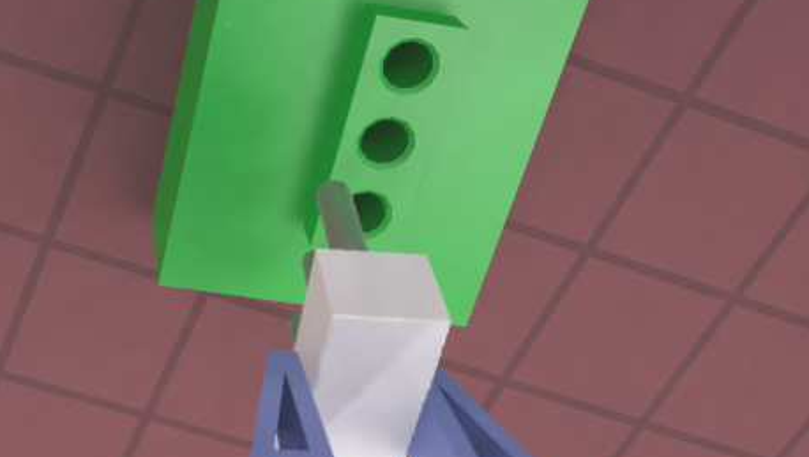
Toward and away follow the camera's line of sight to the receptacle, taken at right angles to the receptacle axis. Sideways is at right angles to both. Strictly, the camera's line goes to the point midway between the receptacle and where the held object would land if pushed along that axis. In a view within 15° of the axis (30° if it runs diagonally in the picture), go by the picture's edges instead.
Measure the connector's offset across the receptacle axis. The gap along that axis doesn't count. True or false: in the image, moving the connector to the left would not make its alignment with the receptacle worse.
False
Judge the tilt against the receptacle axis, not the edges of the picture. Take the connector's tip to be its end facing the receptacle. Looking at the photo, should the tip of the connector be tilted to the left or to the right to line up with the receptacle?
To the left.
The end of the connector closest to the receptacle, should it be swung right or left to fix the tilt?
It should be swung left.
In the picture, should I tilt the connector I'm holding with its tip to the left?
Yes
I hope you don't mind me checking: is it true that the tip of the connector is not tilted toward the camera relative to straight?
No
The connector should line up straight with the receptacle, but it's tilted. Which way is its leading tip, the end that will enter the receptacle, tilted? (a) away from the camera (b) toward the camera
b
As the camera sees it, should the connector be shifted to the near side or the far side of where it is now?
the near side
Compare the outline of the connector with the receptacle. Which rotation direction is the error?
Counterclockwise
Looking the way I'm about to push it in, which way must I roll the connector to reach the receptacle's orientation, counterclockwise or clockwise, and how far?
Clockwise, 6°.
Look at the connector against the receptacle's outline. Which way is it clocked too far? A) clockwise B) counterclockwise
B
